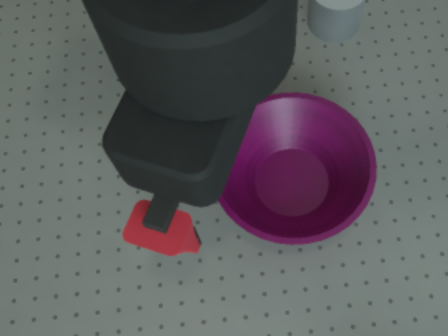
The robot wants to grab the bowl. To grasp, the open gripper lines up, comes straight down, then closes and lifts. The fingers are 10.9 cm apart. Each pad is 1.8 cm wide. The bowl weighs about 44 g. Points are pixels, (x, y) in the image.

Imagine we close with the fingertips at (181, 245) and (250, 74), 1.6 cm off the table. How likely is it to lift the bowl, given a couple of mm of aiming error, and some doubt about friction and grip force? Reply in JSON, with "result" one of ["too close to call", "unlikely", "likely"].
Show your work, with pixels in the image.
Way in: clear.
The fingers overlap it by 1.2 cm from their tips.
They meet a corner or a slope.
That's too steep for friction to hold.
Answer: {"result": "unlikely"}
